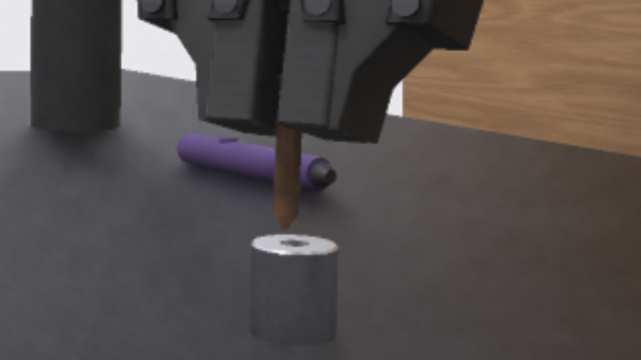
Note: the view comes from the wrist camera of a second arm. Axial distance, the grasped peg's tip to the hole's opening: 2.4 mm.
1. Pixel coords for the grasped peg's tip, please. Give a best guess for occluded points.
(285, 229)
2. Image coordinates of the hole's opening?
(294, 243)
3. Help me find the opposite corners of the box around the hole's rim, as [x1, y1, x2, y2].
[279, 240, 309, 246]
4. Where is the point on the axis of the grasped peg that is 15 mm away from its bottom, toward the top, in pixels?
(288, 145)
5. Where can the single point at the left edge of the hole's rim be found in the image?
(279, 242)
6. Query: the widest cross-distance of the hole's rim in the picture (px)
30 px
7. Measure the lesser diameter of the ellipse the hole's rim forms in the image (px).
6 px
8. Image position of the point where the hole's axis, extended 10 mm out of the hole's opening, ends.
(295, 188)
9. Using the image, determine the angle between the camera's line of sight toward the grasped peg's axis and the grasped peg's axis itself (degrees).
82°
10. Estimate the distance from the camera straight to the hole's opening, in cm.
22.2 cm
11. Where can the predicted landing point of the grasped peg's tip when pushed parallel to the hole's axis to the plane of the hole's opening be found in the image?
(285, 241)
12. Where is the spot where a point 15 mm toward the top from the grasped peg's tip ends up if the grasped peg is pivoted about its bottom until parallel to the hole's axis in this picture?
(287, 146)
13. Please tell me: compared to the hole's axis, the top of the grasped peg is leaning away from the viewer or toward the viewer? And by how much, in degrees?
Away, 3°
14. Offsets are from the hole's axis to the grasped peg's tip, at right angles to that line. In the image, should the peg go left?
No
